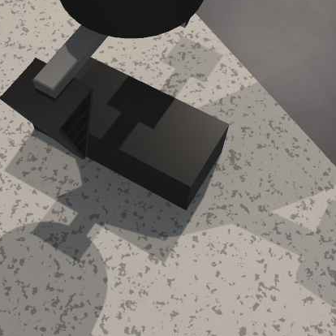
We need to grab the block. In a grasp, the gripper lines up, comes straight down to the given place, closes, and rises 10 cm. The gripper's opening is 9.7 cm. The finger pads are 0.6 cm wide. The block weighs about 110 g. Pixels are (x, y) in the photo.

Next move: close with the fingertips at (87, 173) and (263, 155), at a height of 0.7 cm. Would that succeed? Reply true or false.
false
